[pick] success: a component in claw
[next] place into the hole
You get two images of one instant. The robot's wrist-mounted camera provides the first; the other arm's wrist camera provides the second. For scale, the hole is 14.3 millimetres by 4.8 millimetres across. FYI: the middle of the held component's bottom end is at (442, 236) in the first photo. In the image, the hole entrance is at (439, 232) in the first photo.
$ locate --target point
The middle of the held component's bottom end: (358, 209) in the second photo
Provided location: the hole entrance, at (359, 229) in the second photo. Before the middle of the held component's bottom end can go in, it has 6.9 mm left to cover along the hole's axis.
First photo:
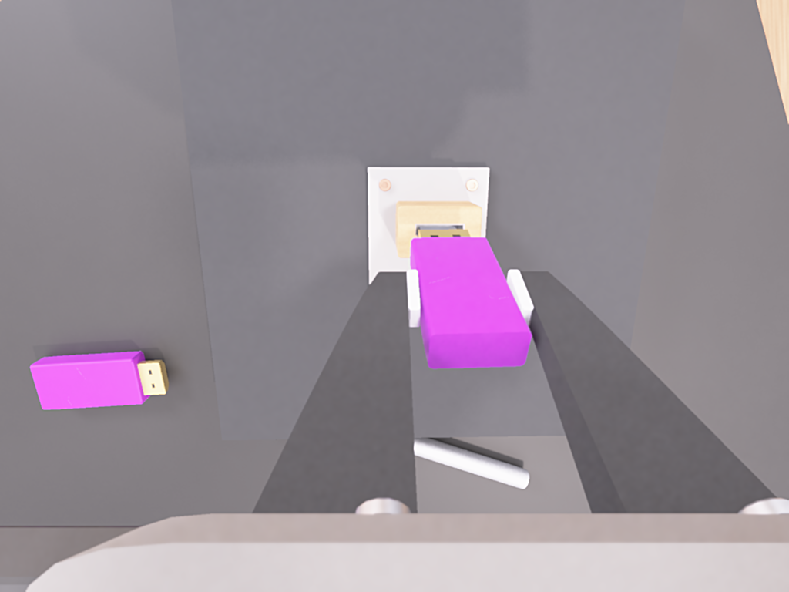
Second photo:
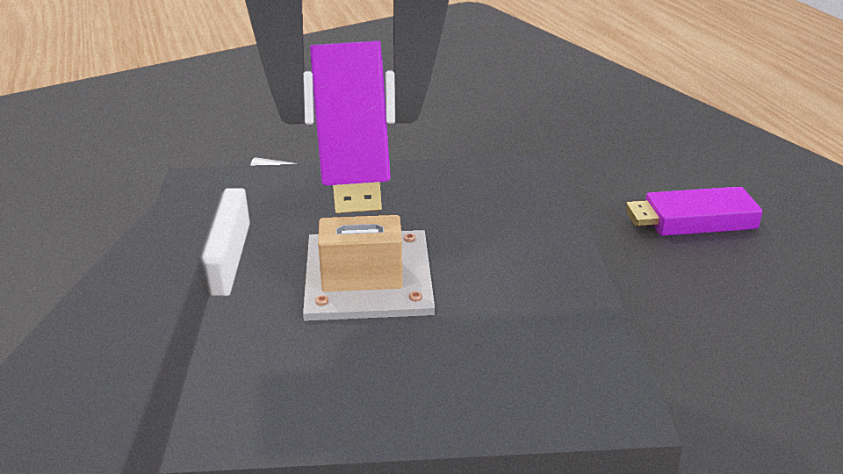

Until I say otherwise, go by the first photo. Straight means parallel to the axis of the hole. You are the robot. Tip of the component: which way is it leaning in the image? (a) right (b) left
b
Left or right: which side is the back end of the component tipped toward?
Right
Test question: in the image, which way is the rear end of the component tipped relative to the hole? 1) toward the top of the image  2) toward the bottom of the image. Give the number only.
2
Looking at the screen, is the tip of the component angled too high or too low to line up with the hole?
Too high
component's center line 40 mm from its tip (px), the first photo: (469, 320)
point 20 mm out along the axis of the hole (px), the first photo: (449, 244)
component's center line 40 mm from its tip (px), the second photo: (348, 77)
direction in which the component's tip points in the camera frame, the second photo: [0.06, 0.97, 0.25]
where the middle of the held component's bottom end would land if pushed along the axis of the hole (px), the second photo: (359, 229)
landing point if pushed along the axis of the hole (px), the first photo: (439, 232)
